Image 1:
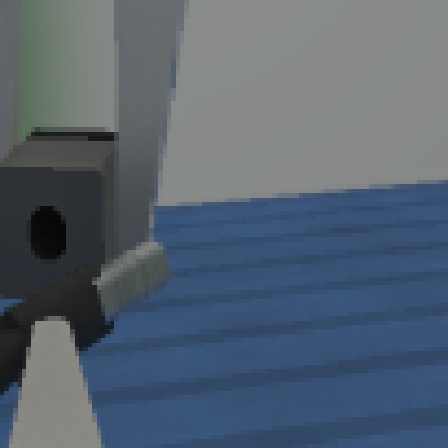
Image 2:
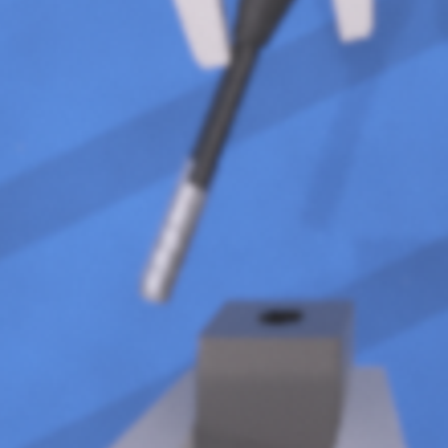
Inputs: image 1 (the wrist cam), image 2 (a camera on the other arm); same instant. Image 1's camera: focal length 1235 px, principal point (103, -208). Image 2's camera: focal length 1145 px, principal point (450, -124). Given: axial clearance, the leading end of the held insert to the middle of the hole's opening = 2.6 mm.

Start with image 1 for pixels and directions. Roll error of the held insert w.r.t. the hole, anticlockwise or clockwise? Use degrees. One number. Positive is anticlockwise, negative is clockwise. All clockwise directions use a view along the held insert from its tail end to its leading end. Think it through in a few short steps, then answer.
Across its leading end, its midline runs from (149, 239) to (162, 287)
Matched to the hole, that would run from (155, 239) to (156, 287)
So it's rolled about 17° anticlockwise
Answer: 17

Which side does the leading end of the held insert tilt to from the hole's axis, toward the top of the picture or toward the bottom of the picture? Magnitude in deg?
0°

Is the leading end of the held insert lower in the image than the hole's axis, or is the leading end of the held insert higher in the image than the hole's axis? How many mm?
2.3 mm lower

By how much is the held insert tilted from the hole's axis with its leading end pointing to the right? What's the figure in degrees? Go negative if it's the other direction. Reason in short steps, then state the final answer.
Leading end at (155, 263)
30 mm back along its center line: (46, 330)
If it were straight, that would be at (116, 345)
The difference has a component of 73.6 px to the left
At about 7.15 px/mm, that's 73.6 / 7.15 = 10.3 mm
Its tail end leans asin(10.3 / 30) = 20° that way, so its leading end points to the right
Answer: 20
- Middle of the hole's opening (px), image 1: (47, 234)
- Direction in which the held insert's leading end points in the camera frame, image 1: [0.54, 0.01, 0.84]
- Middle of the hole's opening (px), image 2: (280, 317)
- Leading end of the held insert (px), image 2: (153, 292)
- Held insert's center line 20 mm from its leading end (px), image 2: (205, 156)
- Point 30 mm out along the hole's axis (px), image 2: (284, 96)
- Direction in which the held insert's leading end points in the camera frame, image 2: [-0.34, 0.93, -0.11]
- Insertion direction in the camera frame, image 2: [0.00, 0.99, -0.13]
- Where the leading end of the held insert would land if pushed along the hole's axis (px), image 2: (152, 312)
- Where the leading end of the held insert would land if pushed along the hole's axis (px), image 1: (158, 257)

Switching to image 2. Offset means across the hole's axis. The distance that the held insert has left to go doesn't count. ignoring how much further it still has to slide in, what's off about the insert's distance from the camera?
it's too far

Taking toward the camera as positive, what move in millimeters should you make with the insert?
6.3 mm
